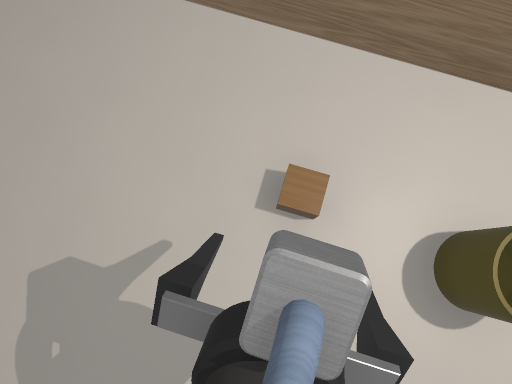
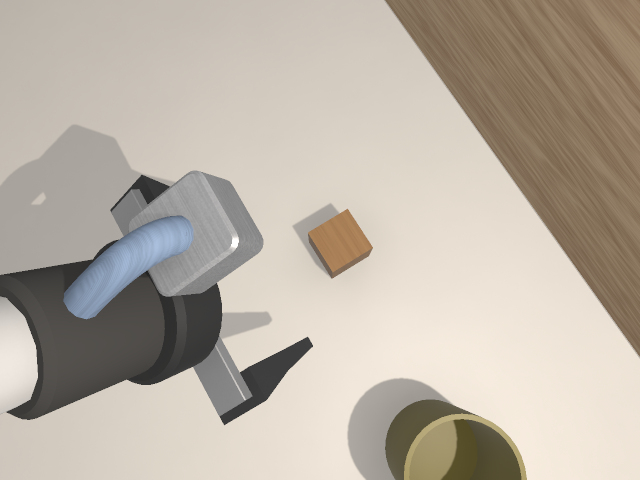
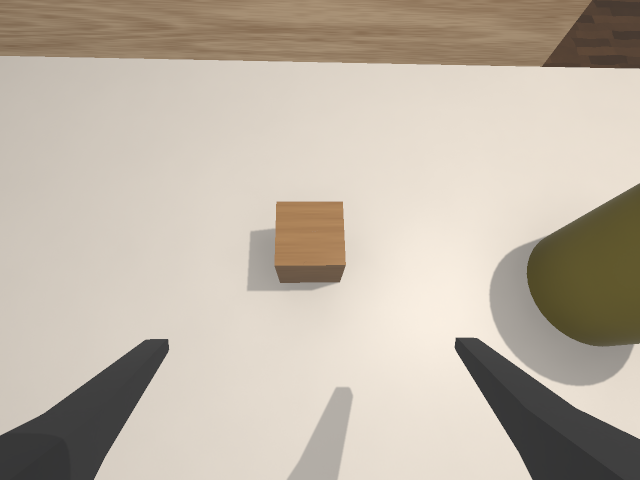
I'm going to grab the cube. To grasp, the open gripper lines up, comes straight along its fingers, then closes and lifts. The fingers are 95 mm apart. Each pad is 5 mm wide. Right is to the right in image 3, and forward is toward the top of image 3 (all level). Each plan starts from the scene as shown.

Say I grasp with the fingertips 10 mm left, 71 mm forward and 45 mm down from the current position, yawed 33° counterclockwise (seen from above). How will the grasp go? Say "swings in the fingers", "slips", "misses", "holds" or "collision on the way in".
slips

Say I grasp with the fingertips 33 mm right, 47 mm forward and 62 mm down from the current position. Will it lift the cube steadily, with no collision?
No.

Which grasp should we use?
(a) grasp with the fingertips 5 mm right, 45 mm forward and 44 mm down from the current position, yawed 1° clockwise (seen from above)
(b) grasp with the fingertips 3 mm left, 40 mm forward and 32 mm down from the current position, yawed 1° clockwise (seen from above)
(a)

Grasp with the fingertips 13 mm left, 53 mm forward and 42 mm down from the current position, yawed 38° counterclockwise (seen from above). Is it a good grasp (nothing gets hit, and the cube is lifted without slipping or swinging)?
No.
